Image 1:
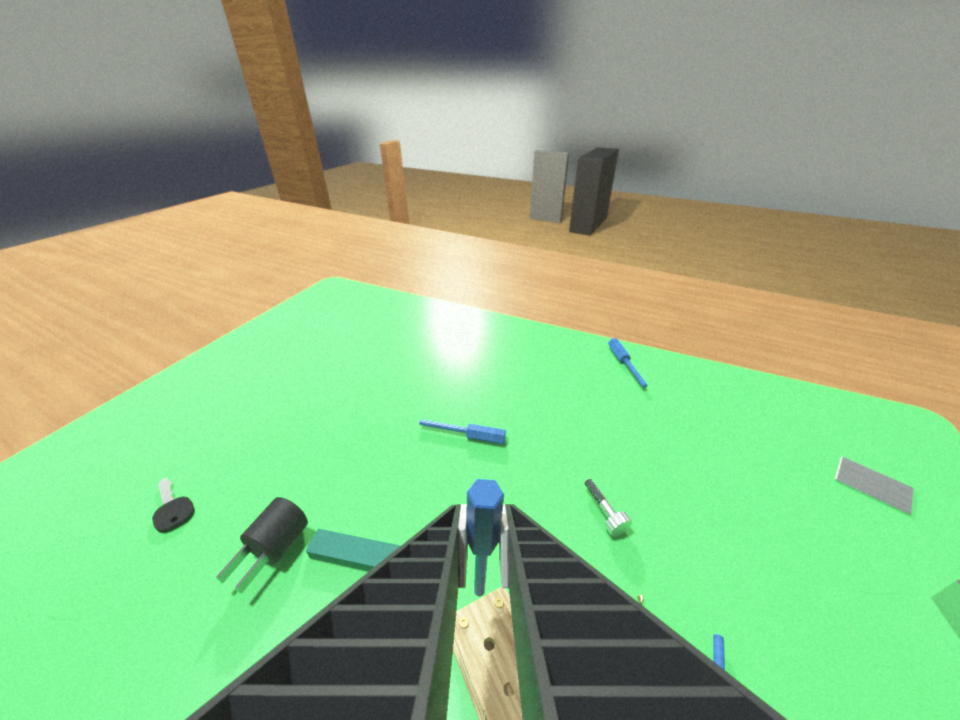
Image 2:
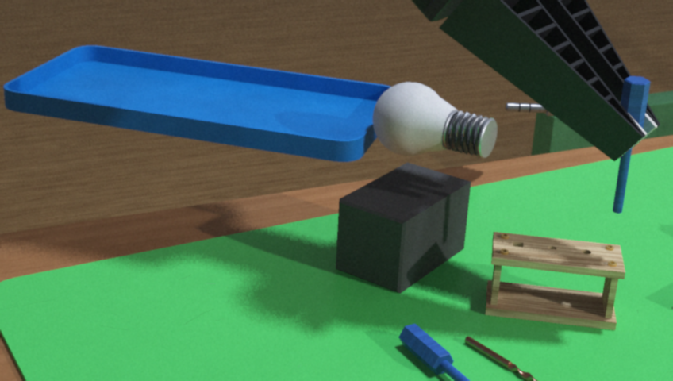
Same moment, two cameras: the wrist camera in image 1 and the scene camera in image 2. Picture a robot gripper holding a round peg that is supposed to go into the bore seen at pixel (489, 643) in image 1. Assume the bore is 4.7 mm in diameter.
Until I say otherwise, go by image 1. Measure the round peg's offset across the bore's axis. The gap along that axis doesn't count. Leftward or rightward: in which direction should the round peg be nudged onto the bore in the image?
Rightward
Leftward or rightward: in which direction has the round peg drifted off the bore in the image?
Leftward
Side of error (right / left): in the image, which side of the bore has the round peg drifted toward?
Left
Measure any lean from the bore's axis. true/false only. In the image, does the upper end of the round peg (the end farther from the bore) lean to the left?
false
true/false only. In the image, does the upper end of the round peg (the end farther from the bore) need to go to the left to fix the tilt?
true
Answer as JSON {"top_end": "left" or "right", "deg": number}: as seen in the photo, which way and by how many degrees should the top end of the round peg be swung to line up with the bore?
{"top_end": "left", "deg": 2}
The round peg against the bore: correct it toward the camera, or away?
toward the camera
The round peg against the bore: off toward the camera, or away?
away
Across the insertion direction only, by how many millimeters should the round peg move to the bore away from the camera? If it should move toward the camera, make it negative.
-10 mm
